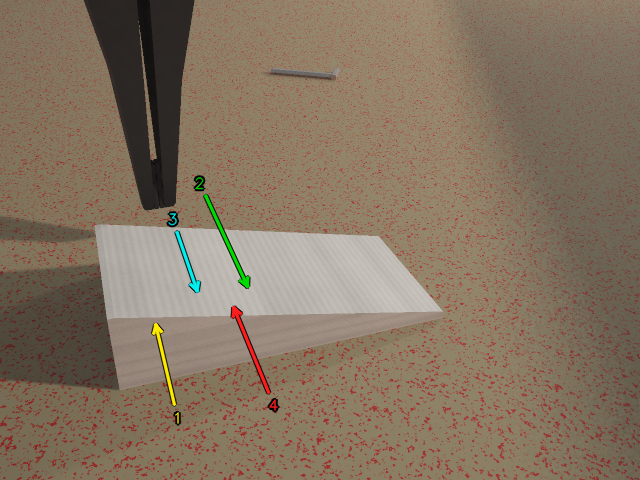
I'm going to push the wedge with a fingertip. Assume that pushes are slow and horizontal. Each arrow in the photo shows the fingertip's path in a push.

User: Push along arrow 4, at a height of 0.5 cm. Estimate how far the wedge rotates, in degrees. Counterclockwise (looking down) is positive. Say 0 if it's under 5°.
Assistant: 0
